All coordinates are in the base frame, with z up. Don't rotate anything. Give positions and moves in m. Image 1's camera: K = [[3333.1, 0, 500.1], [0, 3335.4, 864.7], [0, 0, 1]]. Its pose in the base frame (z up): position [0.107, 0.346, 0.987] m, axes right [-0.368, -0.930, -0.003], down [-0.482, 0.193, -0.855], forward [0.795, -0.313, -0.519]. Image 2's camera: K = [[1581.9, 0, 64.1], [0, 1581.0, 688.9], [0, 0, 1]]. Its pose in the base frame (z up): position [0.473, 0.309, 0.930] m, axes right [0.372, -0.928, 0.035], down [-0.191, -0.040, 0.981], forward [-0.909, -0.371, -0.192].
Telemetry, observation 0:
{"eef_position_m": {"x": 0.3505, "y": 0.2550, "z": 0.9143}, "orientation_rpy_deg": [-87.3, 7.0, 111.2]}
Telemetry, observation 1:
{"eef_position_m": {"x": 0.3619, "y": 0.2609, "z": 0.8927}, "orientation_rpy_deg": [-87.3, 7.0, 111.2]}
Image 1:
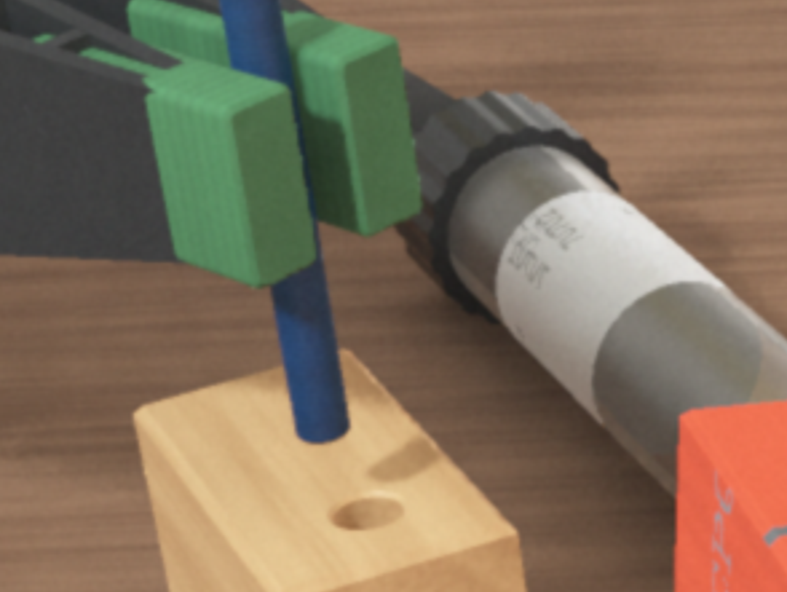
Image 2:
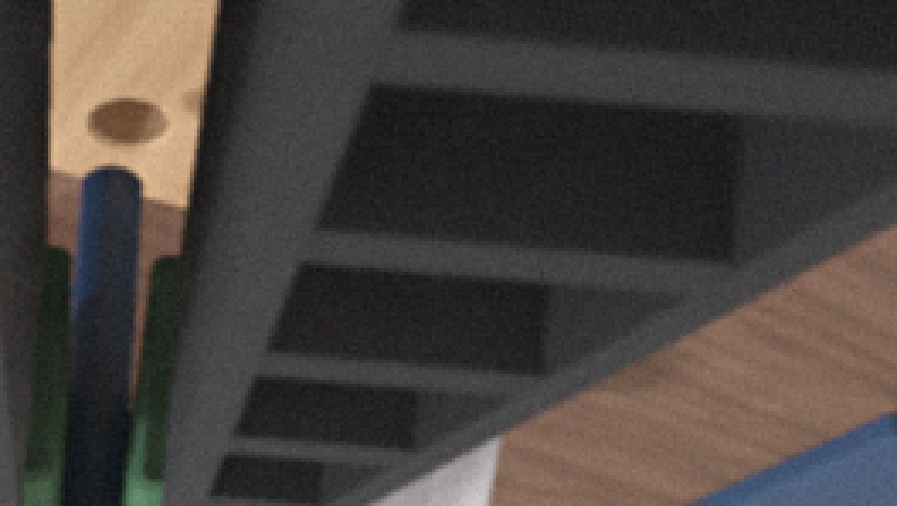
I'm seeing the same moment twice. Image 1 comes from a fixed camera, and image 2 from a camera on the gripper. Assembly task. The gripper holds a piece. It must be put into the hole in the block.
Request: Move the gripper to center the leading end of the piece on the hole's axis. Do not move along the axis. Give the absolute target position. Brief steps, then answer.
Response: Now at {"x": 0.3619, "y": 0.2609, "z": 0.8927}
Move by {"x": -0.0026, "y": -0.0021, "z": 0.0003}
x: 0.3619 - 0.0026 = 0.3593
y: 0.2609 - 0.0021 = 0.2588
z: 0.8927 + 0.0003 = 0.8930
=> {"x": 0.3593, "y": 0.2588, "z": 0.8930}
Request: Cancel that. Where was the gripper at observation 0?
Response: {"x": 0.3505, "y": 0.2550, "z": 0.9143}
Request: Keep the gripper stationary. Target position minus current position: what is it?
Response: {"x": 0.0000, "y": 0.0000, "z": 0.0000}
